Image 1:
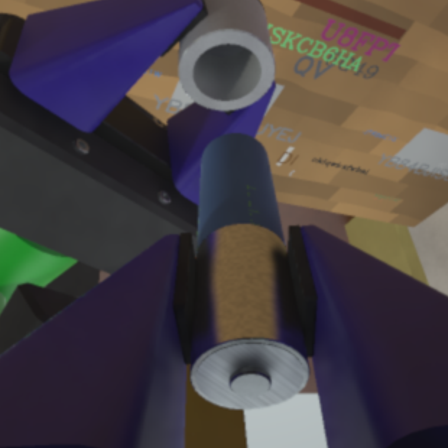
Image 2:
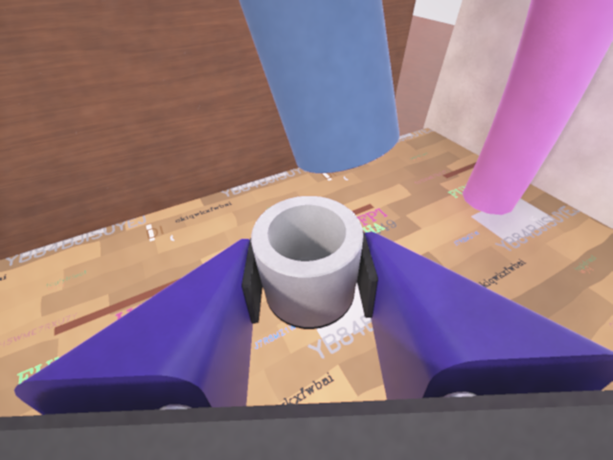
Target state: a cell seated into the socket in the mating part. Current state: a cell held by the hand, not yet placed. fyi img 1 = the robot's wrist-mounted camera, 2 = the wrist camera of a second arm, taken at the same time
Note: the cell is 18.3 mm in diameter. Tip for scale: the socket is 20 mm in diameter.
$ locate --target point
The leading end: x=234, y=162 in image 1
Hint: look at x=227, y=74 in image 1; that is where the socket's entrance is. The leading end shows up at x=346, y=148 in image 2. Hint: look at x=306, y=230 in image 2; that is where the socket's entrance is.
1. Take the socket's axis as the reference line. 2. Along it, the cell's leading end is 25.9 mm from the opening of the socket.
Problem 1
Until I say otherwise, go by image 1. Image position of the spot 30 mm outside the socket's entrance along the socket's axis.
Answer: x=233, y=148

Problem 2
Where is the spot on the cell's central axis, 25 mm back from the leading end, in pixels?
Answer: x=238, y=218

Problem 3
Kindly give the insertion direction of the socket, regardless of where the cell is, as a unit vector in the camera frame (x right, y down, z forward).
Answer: [-0.05, -0.79, 0.61]

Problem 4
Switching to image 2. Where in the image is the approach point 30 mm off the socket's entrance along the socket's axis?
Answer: x=300, y=115

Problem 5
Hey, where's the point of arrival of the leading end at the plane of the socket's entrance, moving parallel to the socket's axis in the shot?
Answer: x=340, y=245

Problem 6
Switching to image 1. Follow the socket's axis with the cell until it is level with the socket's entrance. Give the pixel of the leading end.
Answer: x=229, y=100

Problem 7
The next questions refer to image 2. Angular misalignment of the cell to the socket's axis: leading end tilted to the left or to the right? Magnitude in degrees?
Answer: 16° right

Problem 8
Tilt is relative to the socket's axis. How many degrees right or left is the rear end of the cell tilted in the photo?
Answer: 16° left.

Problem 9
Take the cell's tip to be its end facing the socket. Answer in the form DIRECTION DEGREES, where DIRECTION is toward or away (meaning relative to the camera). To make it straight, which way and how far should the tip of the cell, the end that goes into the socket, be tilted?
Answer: away 9

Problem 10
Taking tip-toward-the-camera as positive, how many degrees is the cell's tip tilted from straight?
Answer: 9 degrees

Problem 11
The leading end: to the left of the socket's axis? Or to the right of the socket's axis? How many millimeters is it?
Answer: 8 mm right

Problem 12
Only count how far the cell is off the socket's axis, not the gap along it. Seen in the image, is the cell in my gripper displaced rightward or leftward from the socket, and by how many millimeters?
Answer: Rightward, 8 mm

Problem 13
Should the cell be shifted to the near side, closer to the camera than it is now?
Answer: No
